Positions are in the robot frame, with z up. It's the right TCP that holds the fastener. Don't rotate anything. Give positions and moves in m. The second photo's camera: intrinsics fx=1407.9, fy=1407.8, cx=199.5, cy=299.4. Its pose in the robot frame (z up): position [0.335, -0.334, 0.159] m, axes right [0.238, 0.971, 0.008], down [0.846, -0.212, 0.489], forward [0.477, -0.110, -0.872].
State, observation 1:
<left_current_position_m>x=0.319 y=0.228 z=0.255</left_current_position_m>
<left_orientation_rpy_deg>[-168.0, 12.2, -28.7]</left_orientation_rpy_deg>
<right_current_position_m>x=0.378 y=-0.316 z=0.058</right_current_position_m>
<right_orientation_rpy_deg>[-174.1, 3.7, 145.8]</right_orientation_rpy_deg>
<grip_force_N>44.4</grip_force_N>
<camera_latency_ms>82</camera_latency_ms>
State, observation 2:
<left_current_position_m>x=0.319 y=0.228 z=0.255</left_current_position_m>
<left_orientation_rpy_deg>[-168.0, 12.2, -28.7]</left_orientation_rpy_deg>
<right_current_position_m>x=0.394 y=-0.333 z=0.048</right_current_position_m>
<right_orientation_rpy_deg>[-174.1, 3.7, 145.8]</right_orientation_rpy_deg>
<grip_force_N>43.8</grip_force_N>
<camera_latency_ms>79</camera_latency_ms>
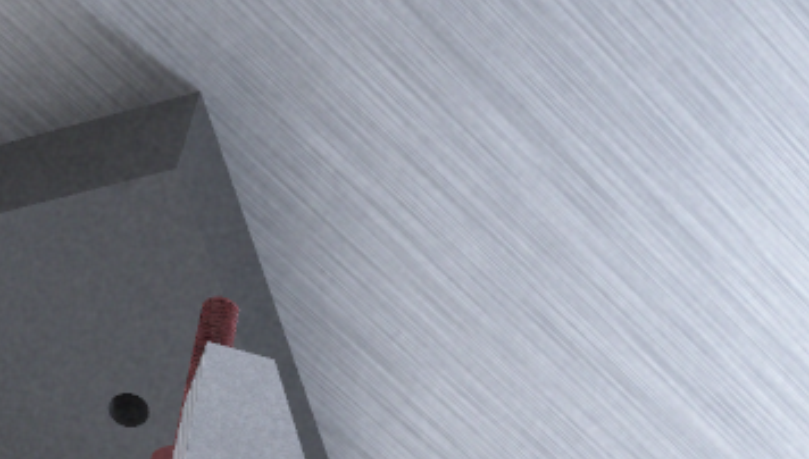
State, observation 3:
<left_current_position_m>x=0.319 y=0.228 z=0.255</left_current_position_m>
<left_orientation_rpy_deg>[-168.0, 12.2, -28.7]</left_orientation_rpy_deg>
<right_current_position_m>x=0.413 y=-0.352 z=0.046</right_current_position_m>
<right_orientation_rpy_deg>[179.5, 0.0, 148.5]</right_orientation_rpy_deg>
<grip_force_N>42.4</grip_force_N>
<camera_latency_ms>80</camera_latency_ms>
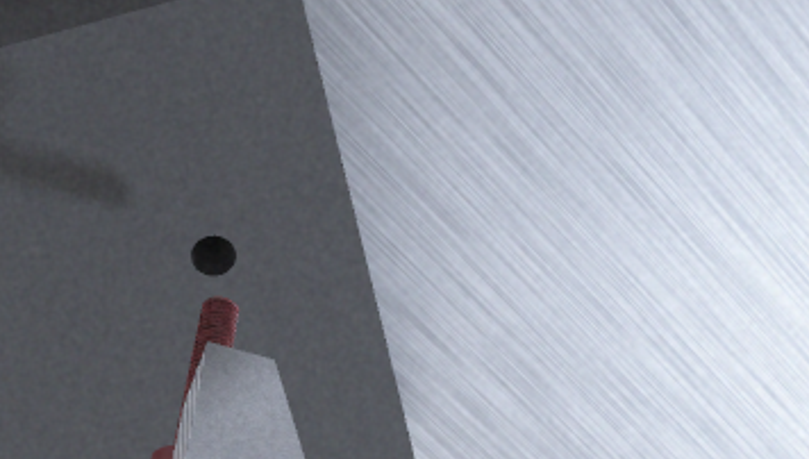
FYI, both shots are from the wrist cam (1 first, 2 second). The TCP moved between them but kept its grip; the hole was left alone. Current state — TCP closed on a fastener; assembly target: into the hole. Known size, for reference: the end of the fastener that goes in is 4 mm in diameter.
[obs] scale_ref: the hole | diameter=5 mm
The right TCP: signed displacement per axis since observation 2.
x=0.019 y=-0.019 z=-0.002
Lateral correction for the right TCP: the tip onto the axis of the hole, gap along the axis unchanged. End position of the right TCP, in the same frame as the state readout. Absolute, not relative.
x=0.413 y=-0.353 z=0.046
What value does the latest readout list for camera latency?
80 ms
